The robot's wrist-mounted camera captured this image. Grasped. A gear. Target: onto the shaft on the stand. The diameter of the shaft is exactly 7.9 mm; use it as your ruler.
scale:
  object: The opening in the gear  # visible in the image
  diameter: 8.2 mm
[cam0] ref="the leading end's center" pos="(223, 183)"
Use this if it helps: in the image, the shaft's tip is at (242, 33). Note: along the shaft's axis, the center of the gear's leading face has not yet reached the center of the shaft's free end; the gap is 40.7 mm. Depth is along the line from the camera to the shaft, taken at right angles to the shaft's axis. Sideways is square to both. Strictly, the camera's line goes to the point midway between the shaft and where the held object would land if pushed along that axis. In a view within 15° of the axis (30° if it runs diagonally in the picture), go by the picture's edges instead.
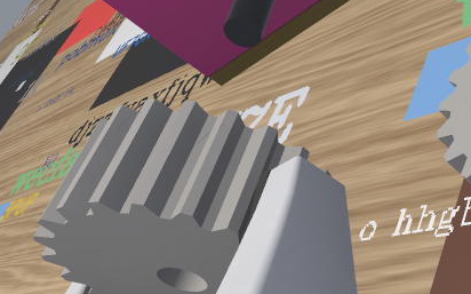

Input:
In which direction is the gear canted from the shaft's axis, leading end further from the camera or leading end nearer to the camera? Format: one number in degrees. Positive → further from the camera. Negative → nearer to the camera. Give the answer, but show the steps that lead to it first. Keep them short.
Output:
If it were straight, the gear would be seen about 53° from end-on
It's seen about 58° from end-on
Its tail end leans 58 - 53 = 5° further from the camera, so its leading end points nearer to the camera
So: -5

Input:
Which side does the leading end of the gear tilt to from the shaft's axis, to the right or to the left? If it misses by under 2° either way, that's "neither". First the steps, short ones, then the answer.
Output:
Leading end at (223, 183)
20 mm back along its center line: (184, 274)
If it were straight, that would be at (194, 272)
The difference has a component of 8.1 px to the left
At about 6.38 px/mm, that's 8.1 / 6.38 = 1.3 mm
Its tail end leans asin(1.3 / 20) = 4° that way, so its leading end points to the right
So: Right

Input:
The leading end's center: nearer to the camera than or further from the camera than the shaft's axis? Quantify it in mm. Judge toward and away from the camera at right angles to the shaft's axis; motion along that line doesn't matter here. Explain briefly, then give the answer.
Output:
Leading end at (223, 183), shaft at (242, 33)
Gap along the axis ≈ 40.7 mm
Pushed straight on, it lands at (268, 47)
Its miss has a component of 3.7 px further from the camera
Scale that way ≈ 3.32 px/mm
Offset = 3.7 / 3.32 = 1.1 mm
So: Further, 1.1 mm

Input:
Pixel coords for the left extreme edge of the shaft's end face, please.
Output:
(223, 25)

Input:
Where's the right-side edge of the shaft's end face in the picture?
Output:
(260, 40)

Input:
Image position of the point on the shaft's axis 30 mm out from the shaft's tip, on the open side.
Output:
(206, 129)

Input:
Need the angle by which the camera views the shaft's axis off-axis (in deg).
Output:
42°
